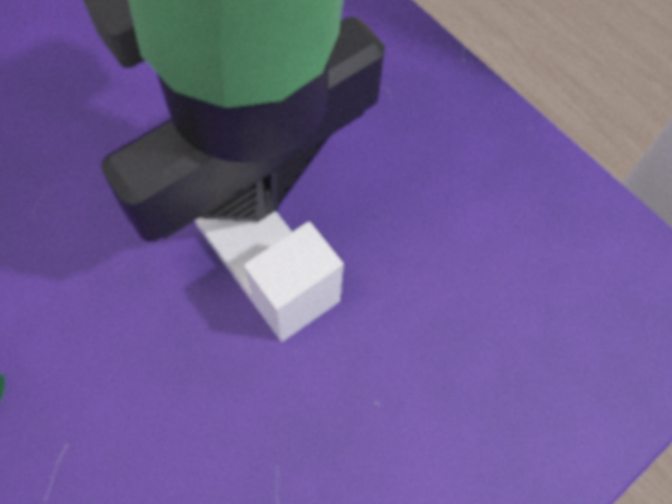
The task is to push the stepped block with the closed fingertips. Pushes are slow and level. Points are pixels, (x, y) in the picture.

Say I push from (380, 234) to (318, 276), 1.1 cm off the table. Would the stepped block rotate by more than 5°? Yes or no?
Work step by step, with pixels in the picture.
In the picture, it goes mostly left.
The center of mass is at (281, 270). Projected to the push's height, it's at (282, 276).
The push's line passes below the center of mass.
Pushing left, below the center of mass, turns it clockwise.
Answer: Yes
